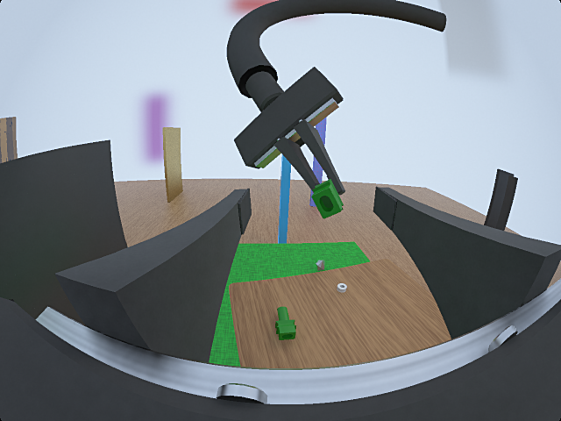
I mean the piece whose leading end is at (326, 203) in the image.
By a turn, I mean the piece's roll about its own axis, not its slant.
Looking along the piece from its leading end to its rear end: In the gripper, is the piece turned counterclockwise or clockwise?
Clockwise

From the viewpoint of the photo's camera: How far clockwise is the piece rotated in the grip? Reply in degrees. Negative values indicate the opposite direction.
+9

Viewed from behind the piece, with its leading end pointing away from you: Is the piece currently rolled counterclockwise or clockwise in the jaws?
Counterclockwise

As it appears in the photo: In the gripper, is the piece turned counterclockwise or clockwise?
Clockwise
